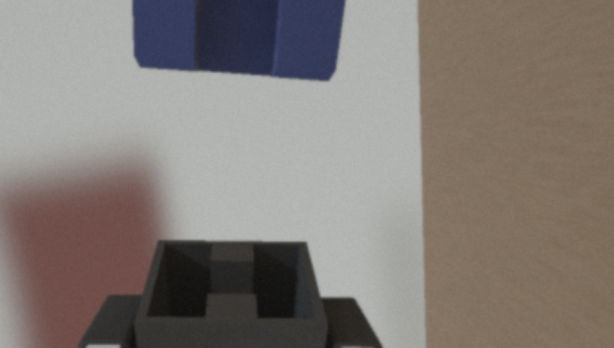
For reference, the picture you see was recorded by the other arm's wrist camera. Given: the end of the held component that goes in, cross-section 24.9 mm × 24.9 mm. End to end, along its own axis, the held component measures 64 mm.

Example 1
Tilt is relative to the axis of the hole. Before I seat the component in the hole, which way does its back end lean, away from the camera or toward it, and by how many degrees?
Away from the camera, by 8 degrees.
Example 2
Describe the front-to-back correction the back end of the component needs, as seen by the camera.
Leaning toward the camera
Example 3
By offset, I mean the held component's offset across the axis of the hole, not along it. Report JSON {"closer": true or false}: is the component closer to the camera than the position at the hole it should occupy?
{"closer": false}
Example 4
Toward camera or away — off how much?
2.7 mm away from the camera.
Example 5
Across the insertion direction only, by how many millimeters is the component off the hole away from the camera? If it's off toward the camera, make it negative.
+2.7 mm
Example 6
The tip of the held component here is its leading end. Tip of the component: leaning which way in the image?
Left
